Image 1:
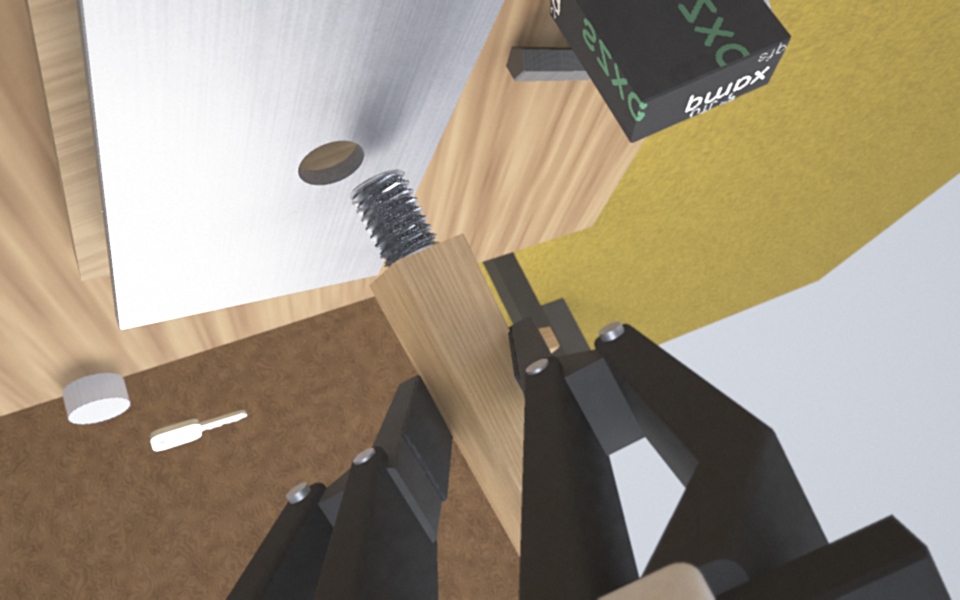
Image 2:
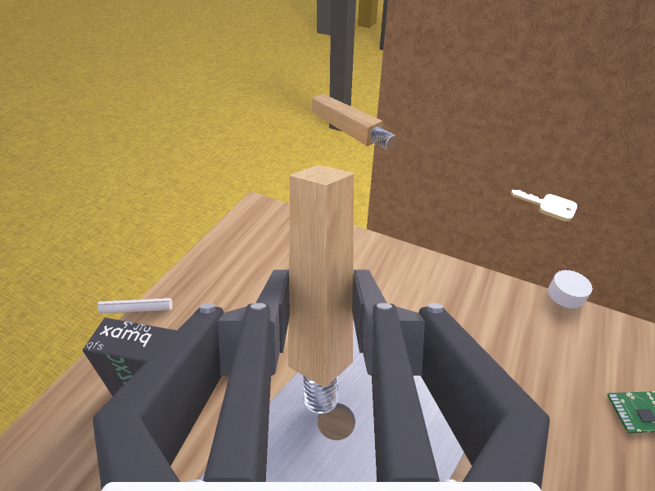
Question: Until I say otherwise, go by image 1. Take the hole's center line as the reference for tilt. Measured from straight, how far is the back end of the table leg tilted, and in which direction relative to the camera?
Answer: 17°, away from the camera

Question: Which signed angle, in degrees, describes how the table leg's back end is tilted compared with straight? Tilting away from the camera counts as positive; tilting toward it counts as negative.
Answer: +17°

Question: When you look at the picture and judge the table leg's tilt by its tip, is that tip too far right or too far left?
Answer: The tip is too far left.

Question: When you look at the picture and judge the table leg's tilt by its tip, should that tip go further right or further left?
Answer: The tip should go further right.

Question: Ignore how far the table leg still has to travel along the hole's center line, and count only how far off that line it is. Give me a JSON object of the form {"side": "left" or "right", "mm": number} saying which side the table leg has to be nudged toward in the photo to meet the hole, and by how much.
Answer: {"side": "left", "mm": 8.2}

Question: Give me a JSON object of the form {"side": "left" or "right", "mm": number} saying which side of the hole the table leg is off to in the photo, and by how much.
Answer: {"side": "right", "mm": 8.2}

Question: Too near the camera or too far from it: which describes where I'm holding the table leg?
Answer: Too far from it.

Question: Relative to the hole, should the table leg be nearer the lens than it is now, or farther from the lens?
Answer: Nearer
